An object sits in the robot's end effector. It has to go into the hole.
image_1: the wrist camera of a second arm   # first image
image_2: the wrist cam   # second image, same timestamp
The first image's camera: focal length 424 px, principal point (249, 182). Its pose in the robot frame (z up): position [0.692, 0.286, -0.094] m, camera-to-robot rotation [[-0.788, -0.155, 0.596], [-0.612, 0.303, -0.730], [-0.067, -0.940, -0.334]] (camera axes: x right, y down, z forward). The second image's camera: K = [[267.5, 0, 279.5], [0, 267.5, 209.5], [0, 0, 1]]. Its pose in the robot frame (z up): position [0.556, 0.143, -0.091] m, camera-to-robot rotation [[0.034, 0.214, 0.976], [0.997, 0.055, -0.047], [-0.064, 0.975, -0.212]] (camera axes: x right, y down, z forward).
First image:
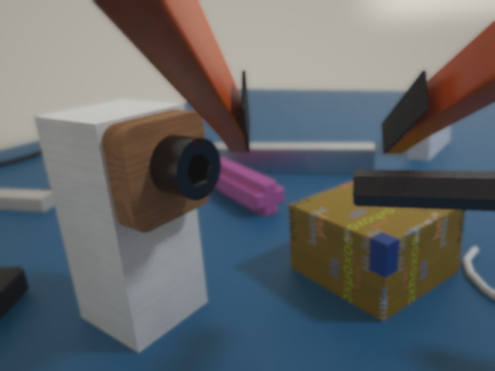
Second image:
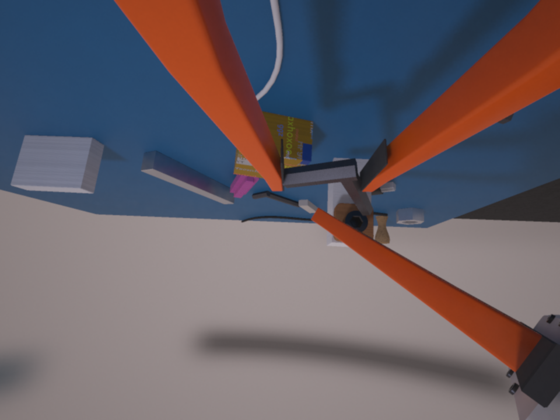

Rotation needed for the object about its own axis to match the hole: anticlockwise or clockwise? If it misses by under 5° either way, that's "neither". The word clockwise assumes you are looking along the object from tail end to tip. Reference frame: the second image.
neither
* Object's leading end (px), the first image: (353, 187)
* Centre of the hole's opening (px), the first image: (200, 169)
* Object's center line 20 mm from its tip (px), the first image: (440, 189)
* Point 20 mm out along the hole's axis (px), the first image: (251, 179)
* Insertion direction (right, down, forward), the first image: [-0.79, -0.16, 0.60]
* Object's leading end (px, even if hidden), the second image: (366, 209)
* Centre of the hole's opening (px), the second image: (356, 221)
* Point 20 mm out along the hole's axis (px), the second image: (362, 217)
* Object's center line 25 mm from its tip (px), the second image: (361, 200)
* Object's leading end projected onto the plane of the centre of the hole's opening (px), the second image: (350, 221)
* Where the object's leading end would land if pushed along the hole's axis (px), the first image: (211, 163)
